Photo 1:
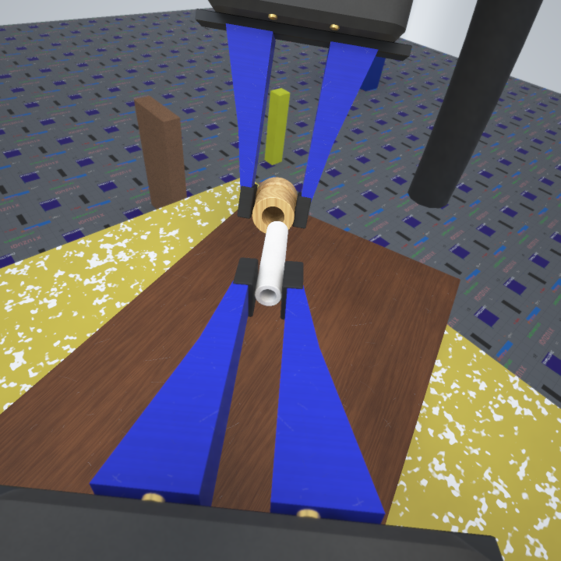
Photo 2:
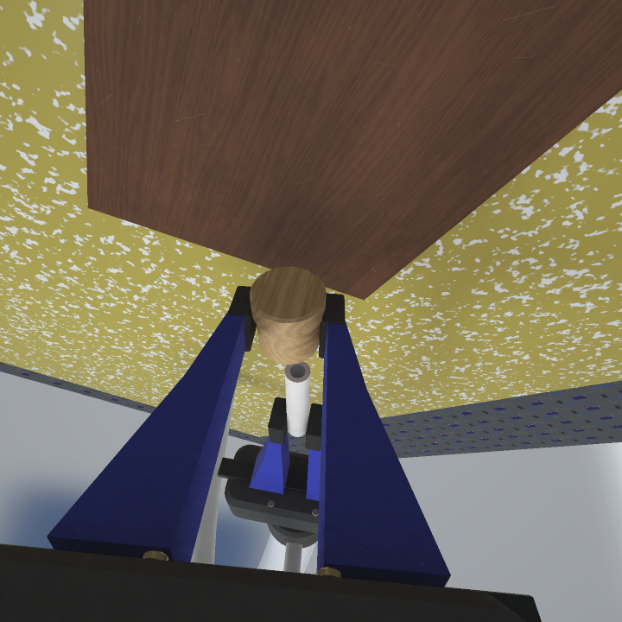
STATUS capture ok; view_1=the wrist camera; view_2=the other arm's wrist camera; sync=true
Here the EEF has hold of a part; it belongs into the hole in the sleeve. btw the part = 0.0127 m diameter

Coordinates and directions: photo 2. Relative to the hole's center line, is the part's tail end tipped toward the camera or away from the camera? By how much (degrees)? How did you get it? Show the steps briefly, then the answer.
Leading end at [297, 371]
50 mm back along its center line: [297, 417]
If it were straight, that would be at [297, 417]
The difference has a component of 0.0 px toward the camera
At about 1.61 px/mm, that's 0.0 / 1.61 = 0.0 mm
Its tail end leans asin(0.0 / 50) = 0° that way
=> 0°

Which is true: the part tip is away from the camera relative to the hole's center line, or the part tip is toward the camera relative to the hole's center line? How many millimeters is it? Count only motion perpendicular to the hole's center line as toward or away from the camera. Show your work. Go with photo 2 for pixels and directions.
Photo 2: leading end at [297, 371], hole at [289, 339]
Photo 1: leading end at [277, 230], hole at [273, 216]
Let g be the gap along the axis, d the offset away from photo 2's camera, and s the offset to the right in photo 2
s ≈ 3.8 mm
In photo 2 it looks 15.8 mm out along the axis: 0.59 g - 0.81 d + 0.01 s = 15.8
In photo 1 it looks 7.6 mm out along the axis: 0.45 g + 0.89 d + 0.08 s = 7.6
Solving: g = 22.4 mm, d = -3.1 mm
=> toward, 3.1 mm
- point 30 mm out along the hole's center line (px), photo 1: [269, 239]
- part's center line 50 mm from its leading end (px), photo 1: [270, 279]
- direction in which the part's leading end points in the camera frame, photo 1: [0.08, -0.56, 0.82]
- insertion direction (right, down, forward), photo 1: [0.08, -0.56, 0.82]
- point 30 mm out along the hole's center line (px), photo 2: [290, 374]
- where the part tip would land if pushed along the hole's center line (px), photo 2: [297, 344]
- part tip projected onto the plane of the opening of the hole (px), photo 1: [279, 214]

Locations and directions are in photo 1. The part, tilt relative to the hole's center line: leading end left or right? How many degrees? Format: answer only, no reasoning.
0°
